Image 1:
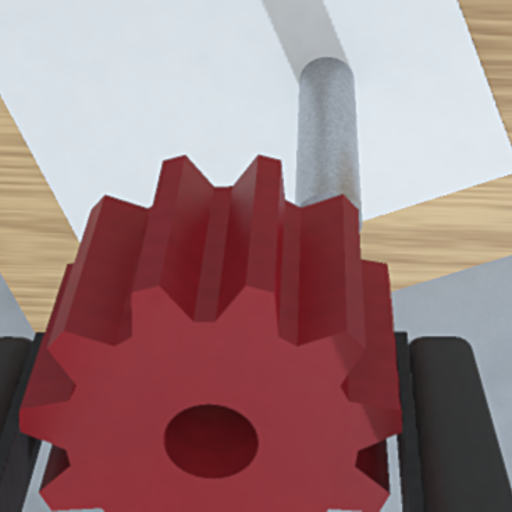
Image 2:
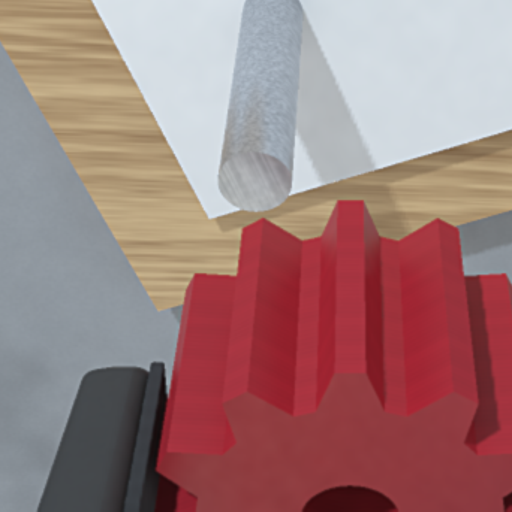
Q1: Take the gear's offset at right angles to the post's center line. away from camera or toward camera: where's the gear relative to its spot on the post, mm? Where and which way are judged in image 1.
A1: toward camera, 3.6 mm

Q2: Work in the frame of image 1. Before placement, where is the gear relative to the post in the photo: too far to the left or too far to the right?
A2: It's too far to the left.

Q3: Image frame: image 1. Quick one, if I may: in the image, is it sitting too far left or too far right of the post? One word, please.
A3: left

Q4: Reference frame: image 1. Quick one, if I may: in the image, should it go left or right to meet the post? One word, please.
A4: right
